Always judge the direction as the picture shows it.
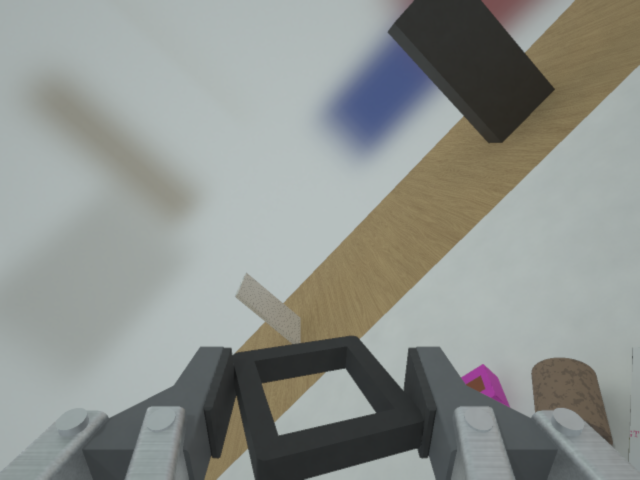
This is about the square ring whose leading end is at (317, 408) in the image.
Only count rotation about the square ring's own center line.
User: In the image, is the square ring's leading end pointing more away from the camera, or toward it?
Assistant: Away
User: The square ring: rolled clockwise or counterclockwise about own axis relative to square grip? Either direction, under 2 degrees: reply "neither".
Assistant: Counterclockwise
